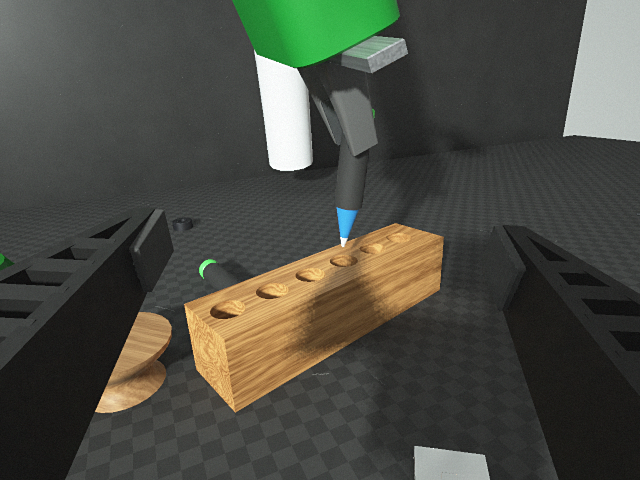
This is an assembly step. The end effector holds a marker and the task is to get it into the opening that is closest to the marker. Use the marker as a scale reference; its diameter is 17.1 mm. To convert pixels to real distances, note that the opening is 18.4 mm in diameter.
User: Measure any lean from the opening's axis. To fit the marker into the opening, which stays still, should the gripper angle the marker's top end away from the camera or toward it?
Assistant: Angle the top end 4 degrees away from the camera.

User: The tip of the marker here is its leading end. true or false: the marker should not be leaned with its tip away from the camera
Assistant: true

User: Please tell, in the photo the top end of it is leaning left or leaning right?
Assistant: right

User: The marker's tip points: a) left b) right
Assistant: a
